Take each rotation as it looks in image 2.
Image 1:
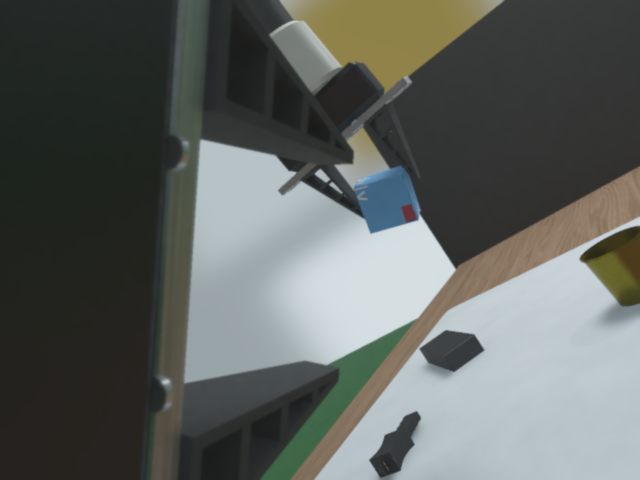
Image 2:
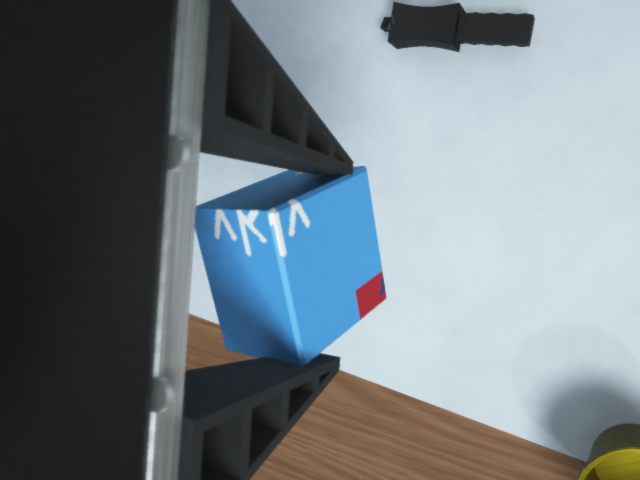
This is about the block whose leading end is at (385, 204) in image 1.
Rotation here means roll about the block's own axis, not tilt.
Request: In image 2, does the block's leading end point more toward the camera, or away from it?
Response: away

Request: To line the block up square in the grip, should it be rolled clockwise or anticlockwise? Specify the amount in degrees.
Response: clockwise, 22°
